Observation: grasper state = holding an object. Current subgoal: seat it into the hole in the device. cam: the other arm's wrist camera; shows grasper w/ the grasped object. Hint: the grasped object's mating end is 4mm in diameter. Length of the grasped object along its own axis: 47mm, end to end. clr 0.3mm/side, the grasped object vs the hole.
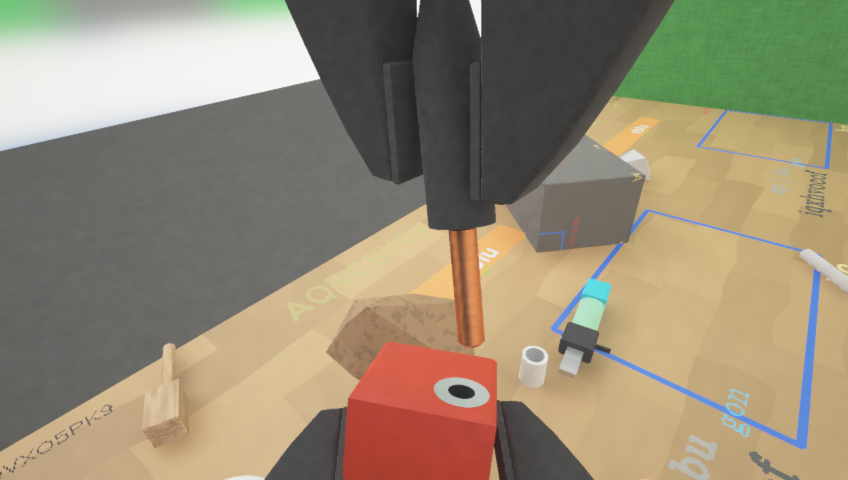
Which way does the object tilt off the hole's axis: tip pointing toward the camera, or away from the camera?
away

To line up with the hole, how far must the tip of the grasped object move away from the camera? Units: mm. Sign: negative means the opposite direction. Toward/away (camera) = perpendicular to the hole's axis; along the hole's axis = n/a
7.5

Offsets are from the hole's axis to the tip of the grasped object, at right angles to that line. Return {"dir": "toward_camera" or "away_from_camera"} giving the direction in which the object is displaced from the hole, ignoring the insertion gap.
{"dir": "toward_camera"}

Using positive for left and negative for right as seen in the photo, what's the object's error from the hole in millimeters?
-0.7 mm

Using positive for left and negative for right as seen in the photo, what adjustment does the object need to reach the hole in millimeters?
+0.7 mm
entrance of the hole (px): (461, 391)
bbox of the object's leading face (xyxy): [462, 339, 481, 348]
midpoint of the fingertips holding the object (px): (448, 184)
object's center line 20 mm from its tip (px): (460, 210)
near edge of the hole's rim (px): (460, 398)
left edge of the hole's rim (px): (448, 389)
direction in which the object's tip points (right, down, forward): [0.10, 0.98, 0.17]
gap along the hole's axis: 11.9 mm
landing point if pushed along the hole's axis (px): (462, 417)
